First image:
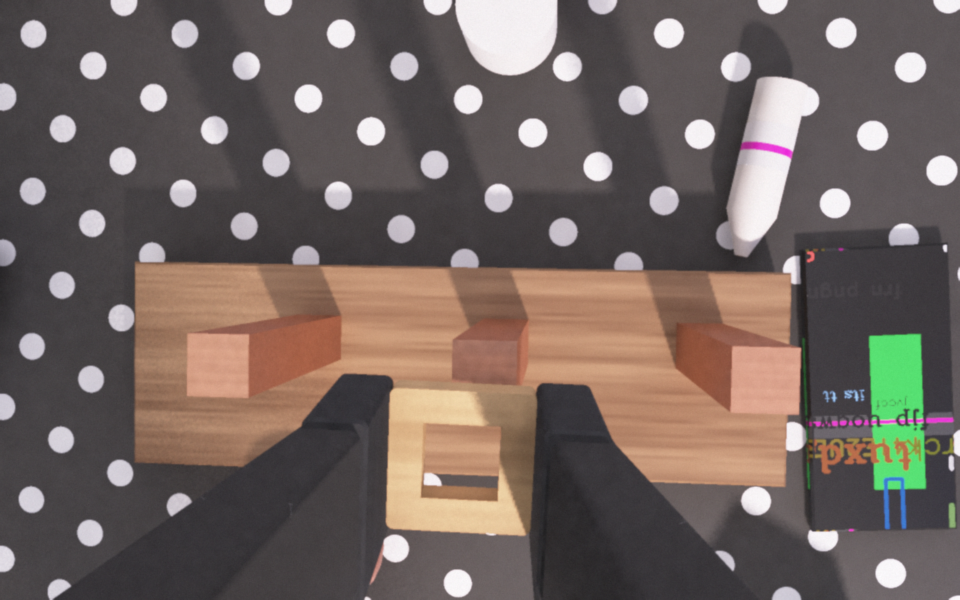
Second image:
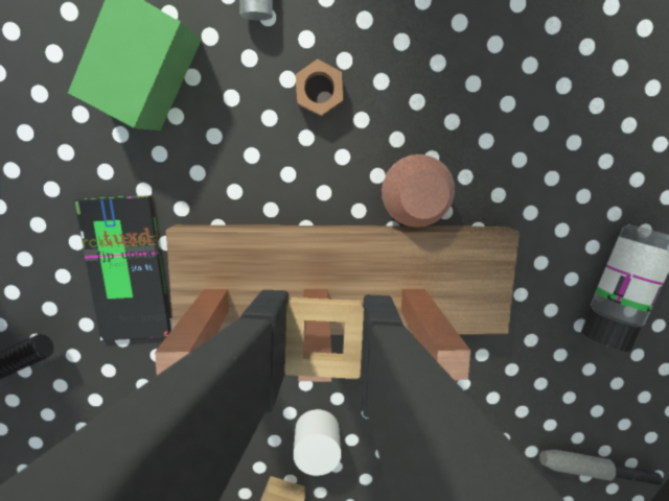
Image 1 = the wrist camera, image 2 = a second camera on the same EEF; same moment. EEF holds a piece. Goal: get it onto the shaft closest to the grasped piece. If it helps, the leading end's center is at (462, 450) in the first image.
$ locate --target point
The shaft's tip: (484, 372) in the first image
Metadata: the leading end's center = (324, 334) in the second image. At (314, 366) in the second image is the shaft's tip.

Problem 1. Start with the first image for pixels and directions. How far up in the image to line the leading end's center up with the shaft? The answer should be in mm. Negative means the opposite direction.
+12.2
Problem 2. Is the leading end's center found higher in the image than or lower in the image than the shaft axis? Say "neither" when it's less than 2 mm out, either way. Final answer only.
Lower
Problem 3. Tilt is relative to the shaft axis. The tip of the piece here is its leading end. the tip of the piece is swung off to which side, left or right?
left
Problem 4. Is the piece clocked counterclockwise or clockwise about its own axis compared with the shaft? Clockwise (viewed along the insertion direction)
Clockwise
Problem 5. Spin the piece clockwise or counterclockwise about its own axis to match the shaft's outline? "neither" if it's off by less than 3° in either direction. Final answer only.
neither
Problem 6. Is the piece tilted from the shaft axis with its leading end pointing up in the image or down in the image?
Up
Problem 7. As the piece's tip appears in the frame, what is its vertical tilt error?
Tip tilted up
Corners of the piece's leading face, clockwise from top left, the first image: (394, 379), (535, 385), (528, 521), (390, 513)
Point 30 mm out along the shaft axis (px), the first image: (464, 400)
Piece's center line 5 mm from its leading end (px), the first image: (461, 460)
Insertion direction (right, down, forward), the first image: [0.09, -0.03, 1.00]
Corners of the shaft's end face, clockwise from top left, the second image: (298, 351), (331, 351), (331, 381), (298, 381)
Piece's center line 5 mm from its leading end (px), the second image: (323, 339)
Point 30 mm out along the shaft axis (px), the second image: (314, 423)
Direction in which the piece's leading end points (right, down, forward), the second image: [0.02, -0.13, 0.99]
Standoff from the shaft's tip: 2.8 mm
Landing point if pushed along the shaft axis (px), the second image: (324, 330)
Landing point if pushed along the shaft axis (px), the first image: (464, 447)
